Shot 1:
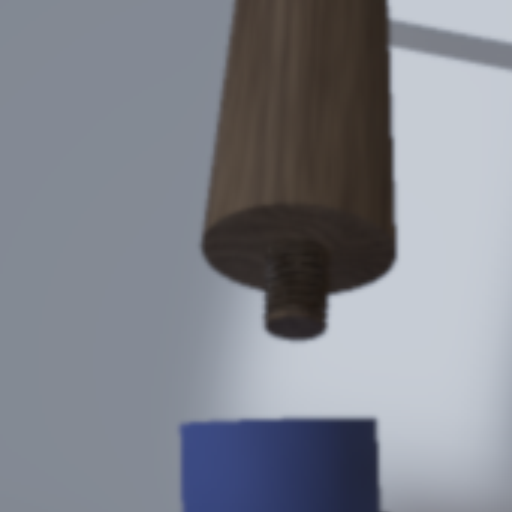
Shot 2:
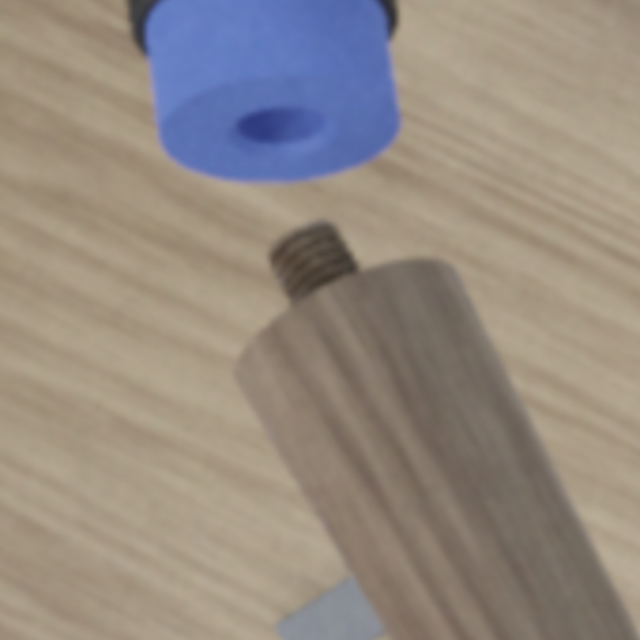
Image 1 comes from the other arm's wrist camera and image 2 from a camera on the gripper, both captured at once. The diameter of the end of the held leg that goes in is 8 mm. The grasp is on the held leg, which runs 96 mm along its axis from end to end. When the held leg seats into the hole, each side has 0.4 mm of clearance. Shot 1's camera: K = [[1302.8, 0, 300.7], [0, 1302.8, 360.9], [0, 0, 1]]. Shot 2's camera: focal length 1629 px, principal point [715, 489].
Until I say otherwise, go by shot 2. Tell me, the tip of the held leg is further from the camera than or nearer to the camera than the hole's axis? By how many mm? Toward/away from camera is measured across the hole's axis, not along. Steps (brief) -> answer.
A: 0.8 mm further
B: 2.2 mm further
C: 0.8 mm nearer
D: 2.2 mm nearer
Shot 2: leading end at [301, 242], hole at [282, 132]
Shot 1: leading end at [295, 329], hole at [278, 421]
Let g be the gap along the axis, d the offset away from shot 2's camera, and s the offset to the right in shot 2
s ≈ 0.4 mm
In shot 2 it looks 10.7 mm out along the axis: 0.9 g + 0.44 d = 10.7
In shot 1 it looks 2.2 mm across the axis (right is positive): 0.93 d + 0.37 s = 2.2
Solving: g = 10.8 mm, d = 2.2 mm
Final answer: B
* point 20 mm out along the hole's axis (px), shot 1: [274, 253]
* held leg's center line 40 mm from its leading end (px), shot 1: [309, 50]
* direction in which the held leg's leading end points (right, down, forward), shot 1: [-0.04, 0.92, -0.39]
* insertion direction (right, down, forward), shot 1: [0.03, 1.00, -0.08]
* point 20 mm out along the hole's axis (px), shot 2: [308, 321]
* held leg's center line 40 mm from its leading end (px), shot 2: [492, 589]
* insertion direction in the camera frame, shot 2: [-0.18, -0.96, 0.21]
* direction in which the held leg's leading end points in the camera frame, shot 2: [-0.50, -0.85, 0.17]
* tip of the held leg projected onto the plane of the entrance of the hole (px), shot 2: [287, 142]
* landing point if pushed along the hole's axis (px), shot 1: [297, 420]
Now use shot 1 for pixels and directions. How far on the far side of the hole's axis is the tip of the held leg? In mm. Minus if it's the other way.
-0.5
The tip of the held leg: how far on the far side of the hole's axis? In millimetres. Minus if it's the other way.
-0.5
